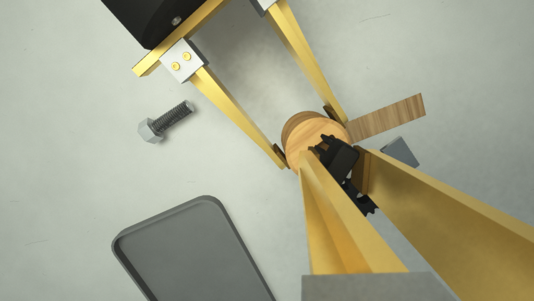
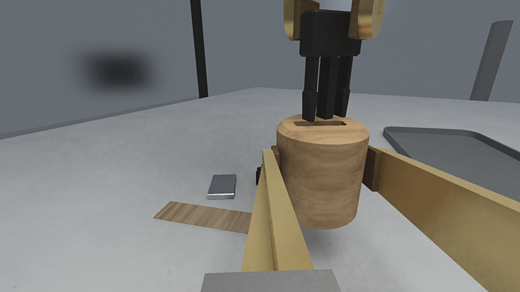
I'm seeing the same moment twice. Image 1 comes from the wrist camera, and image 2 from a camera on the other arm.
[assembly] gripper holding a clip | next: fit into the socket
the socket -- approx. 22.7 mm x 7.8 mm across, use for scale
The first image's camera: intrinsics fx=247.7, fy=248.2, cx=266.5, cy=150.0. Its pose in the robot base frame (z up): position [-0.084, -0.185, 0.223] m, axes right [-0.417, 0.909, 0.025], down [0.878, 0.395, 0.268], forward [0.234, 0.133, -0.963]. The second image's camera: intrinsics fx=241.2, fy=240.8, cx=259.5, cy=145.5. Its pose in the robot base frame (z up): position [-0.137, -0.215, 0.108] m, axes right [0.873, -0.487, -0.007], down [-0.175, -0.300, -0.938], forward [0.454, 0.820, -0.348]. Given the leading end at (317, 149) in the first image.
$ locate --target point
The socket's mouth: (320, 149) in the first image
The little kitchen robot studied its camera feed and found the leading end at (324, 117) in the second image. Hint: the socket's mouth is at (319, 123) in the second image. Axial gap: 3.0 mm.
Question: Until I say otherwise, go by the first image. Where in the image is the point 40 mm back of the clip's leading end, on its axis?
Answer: (337, 173)

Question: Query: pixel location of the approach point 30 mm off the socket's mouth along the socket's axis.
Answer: (334, 165)

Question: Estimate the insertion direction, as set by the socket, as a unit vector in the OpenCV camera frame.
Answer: [-0.01, -0.25, 0.97]

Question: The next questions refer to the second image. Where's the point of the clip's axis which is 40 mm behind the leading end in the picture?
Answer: (333, 14)

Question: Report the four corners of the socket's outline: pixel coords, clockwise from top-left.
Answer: (292, 121), (341, 120), (348, 125), (295, 126)

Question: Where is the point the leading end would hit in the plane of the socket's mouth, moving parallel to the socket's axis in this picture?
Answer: (323, 124)

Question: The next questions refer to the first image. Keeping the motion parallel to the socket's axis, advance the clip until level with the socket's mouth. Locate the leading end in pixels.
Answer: (316, 148)

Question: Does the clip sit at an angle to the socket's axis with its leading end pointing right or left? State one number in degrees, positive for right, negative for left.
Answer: 0

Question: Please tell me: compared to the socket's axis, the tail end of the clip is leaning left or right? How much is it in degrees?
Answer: 0°

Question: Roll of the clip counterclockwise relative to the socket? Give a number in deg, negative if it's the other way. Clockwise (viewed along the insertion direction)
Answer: 24

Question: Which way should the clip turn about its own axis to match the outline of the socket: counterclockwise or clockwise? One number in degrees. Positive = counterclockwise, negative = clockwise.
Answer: -24

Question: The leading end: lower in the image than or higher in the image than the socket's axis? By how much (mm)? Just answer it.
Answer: Higher, 0.8 mm

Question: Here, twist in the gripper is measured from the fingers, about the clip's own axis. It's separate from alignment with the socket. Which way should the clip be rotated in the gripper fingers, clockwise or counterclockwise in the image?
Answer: Counterclockwise

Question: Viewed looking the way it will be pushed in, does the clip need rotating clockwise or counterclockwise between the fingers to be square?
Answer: counterclockwise
